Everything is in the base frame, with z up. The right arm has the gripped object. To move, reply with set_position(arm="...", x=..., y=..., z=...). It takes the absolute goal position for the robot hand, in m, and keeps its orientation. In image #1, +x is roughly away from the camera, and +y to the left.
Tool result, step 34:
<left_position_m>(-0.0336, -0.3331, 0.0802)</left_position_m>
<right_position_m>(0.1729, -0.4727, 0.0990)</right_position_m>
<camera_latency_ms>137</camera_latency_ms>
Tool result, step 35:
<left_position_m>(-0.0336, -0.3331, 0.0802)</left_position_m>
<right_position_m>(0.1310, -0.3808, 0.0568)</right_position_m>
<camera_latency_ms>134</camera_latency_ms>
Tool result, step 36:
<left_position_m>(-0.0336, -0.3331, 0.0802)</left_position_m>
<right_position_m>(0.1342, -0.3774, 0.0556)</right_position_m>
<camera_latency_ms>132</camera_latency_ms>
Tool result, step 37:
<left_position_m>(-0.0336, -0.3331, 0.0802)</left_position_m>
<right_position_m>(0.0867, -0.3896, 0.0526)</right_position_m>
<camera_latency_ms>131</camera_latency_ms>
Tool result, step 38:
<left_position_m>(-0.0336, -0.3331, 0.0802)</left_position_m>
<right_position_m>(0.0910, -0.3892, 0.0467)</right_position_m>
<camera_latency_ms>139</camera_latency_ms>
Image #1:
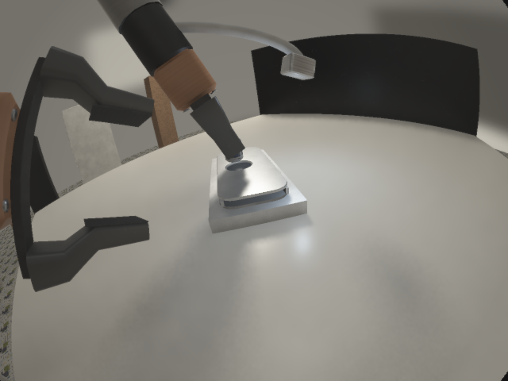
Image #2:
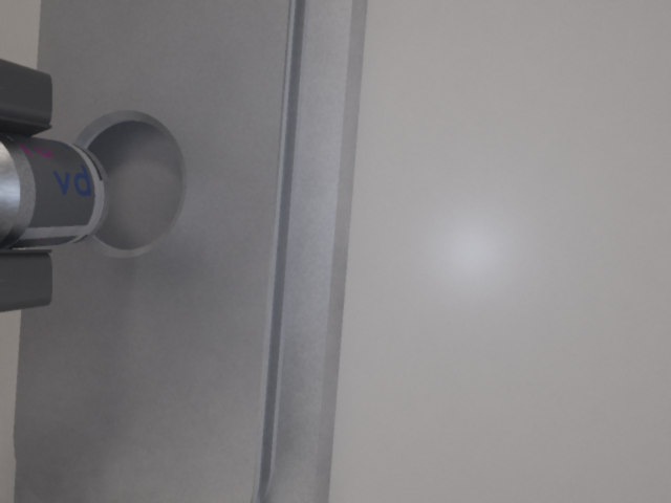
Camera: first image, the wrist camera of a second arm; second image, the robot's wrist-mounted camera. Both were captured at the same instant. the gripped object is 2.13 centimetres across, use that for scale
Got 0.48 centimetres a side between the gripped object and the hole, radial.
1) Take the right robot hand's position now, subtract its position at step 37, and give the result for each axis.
(0.0043, 0.0004, -0.0059)
